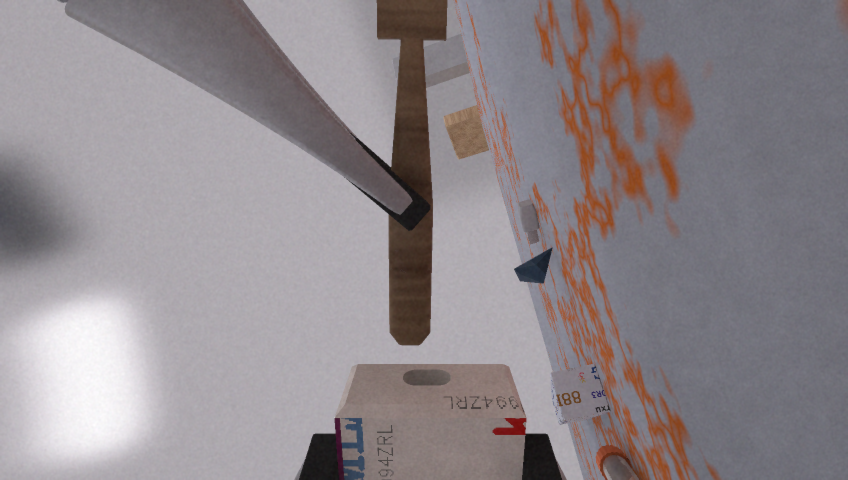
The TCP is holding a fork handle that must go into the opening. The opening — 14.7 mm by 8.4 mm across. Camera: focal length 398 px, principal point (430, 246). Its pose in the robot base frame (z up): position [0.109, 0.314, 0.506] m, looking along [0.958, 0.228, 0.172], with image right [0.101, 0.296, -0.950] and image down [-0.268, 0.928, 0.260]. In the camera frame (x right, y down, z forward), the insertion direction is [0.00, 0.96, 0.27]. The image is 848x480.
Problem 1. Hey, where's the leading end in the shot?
(409, 342)
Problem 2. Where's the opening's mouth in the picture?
(426, 377)
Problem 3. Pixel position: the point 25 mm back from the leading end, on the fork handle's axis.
(410, 270)
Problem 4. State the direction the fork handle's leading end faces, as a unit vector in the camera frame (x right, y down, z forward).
[-0.02, 0.97, 0.26]
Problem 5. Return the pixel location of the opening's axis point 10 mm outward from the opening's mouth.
(426, 348)
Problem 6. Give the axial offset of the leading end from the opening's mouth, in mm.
5.6
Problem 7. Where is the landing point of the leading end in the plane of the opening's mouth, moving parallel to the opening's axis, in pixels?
(410, 357)
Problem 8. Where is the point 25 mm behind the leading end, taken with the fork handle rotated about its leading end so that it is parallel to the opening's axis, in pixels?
(408, 270)
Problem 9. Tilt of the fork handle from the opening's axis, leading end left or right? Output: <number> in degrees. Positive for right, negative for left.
-1
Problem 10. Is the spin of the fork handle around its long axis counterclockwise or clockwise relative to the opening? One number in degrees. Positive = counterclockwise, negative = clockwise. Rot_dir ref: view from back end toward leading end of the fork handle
0
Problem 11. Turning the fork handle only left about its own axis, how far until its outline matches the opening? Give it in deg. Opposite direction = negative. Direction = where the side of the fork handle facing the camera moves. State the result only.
0
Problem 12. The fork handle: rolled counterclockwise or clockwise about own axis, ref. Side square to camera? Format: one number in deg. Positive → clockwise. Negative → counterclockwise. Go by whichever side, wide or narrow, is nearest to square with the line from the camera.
3
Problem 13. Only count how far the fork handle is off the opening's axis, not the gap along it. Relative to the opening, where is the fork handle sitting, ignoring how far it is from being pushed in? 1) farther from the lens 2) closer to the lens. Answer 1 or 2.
1
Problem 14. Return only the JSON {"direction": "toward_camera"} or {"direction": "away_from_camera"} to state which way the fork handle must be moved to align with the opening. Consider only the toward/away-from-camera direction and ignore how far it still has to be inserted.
{"direction": "toward_camera"}
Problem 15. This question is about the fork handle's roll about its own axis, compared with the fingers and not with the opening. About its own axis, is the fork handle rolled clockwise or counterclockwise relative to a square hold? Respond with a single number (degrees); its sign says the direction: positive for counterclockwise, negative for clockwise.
-9
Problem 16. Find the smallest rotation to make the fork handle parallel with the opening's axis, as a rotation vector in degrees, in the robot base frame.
[-1, 0, -1]
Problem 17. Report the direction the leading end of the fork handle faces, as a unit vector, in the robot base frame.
[-0.01, 0.95, 0.32]
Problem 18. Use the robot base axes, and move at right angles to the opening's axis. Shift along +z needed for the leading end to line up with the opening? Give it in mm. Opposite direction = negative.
-6.5
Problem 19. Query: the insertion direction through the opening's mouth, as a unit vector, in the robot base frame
[0.00, 0.95, 0.30]
